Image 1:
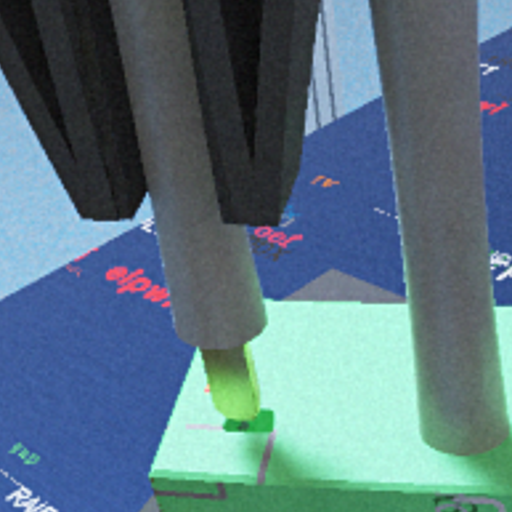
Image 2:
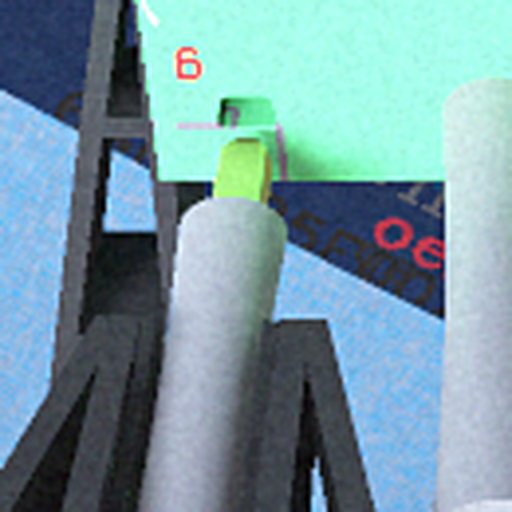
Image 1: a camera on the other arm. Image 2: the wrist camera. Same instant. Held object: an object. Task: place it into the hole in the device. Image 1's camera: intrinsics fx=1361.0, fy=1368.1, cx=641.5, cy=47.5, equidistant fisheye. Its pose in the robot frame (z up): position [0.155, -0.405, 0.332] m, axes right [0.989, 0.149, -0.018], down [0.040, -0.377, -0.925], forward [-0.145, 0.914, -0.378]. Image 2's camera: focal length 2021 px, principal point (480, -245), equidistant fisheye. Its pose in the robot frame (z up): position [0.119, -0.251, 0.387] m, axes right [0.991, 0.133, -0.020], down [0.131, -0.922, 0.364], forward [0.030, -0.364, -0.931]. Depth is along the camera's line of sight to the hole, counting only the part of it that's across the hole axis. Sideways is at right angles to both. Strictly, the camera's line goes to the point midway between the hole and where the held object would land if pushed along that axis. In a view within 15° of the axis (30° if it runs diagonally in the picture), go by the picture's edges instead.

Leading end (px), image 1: (242, 413)
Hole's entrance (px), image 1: (250, 420)
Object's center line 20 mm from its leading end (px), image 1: (195, 201)
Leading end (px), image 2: (246, 146)
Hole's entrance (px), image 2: (246, 113)
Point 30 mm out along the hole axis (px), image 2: (200, 419)
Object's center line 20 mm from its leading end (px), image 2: (216, 343)
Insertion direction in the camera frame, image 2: [0.00, -0.46, 0.89]
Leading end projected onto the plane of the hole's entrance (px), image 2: (249, 129)
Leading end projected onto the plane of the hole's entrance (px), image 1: (246, 432)
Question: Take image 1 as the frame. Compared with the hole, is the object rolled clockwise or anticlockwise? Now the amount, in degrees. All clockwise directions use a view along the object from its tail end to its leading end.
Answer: 0 degrees
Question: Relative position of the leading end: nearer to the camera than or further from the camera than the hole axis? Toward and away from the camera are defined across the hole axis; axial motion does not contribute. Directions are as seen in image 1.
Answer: Nearer
